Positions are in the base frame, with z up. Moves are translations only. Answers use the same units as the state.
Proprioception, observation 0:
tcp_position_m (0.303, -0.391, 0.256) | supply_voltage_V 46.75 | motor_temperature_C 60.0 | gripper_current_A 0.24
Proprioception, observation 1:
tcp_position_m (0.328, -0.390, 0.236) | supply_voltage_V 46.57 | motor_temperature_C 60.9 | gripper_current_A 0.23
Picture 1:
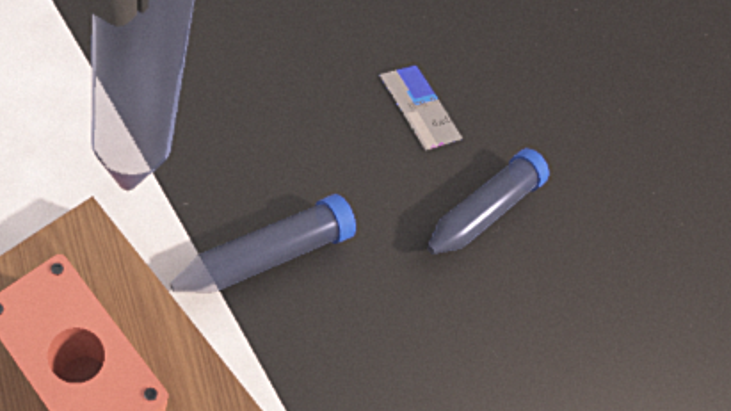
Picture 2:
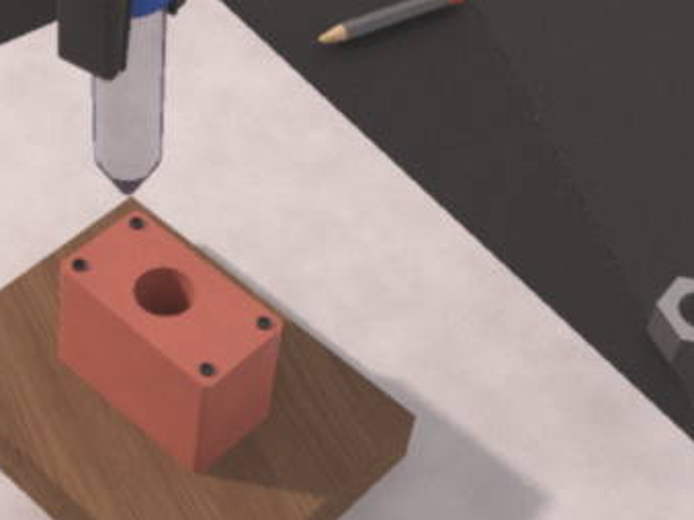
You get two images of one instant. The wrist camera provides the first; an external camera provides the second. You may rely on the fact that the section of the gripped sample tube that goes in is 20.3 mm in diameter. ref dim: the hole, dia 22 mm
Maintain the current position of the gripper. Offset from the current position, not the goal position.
(0.000, 0.000, 0.000)
